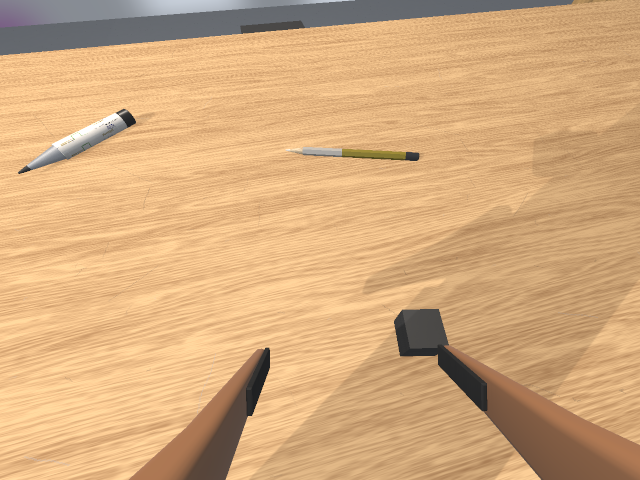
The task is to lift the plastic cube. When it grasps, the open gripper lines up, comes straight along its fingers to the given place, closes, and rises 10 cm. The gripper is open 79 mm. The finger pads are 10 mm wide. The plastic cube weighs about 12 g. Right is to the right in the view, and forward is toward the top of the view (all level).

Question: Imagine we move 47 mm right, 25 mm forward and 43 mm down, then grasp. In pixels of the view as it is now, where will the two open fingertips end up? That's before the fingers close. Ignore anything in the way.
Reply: (356, 329) and (474, 327)

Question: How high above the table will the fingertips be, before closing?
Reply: 12 mm

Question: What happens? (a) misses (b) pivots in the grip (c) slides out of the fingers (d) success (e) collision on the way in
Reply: d

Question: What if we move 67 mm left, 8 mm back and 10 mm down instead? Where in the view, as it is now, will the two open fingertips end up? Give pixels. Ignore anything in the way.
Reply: (134, 378) and (297, 375)

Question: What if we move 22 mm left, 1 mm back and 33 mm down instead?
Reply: (240, 370) and (378, 368)
